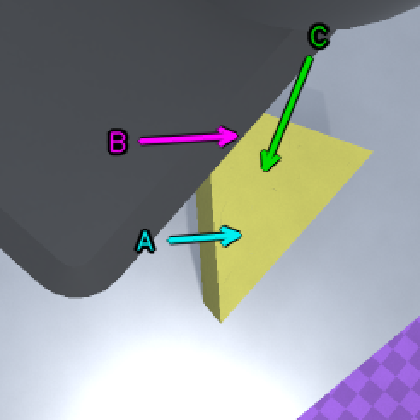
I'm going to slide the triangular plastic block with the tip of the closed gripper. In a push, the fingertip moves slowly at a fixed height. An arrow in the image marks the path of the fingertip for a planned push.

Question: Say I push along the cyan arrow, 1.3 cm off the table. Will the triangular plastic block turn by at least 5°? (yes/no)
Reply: yes
